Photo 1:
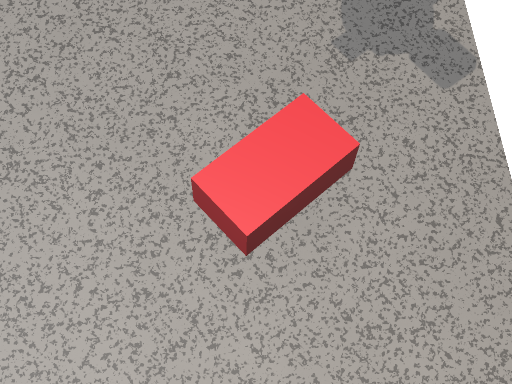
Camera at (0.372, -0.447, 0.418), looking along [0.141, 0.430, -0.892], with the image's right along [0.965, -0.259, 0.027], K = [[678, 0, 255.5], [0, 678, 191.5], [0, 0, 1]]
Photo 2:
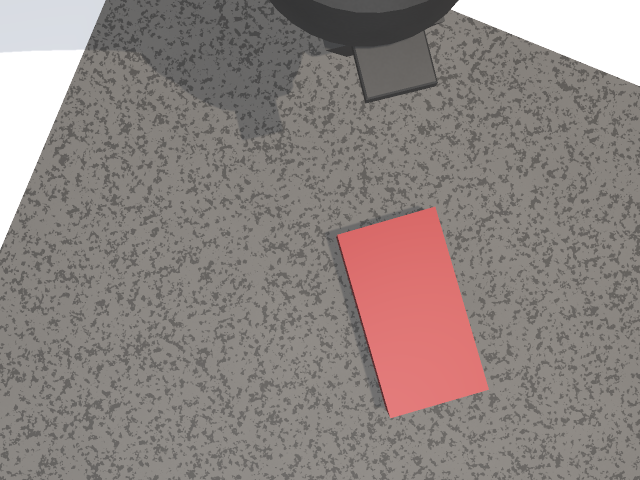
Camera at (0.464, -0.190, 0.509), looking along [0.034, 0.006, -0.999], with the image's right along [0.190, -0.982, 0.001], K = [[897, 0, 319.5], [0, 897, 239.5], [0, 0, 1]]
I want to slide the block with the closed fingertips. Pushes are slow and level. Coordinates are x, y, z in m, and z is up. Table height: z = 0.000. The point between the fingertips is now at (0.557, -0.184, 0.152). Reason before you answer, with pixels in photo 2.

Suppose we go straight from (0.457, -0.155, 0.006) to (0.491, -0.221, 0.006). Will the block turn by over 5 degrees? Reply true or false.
Center of mass: (409, 310)
Path: (255, 270) to (383, 233)
Looking along the push, its line passes 0.045 m left of the center of mass.
Pushing on the left turns it clockwise.
Answer: true
